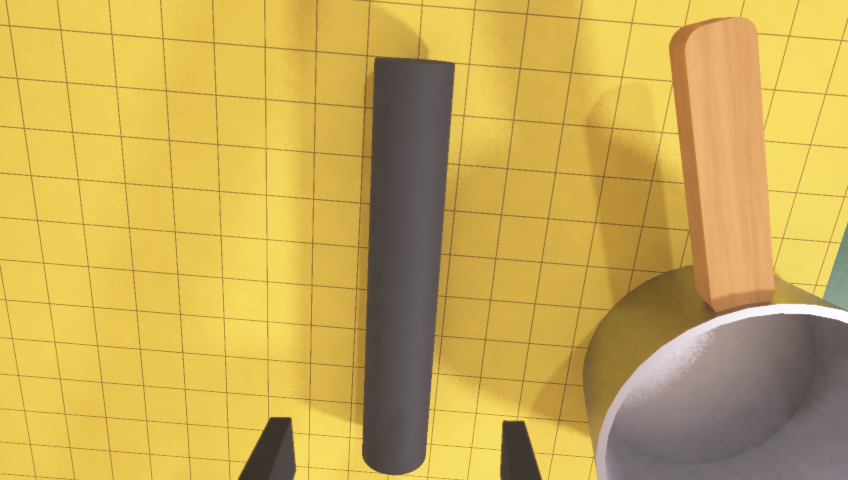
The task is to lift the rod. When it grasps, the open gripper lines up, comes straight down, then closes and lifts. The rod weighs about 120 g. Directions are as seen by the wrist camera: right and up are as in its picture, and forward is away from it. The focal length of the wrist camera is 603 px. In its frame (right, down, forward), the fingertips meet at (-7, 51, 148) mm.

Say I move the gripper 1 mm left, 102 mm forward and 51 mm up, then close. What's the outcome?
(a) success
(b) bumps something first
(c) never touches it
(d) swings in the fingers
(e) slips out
a

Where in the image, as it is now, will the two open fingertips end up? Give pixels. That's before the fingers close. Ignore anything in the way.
(345, 239) and (467, 239)

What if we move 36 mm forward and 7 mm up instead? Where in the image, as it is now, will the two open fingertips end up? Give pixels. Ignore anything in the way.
(319, 380) and (486, 382)

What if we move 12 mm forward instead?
(303, 430) and (495, 432)

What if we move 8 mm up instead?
(294, 410) and (501, 413)

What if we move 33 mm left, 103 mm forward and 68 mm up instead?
(267, 198) and (389, 198)
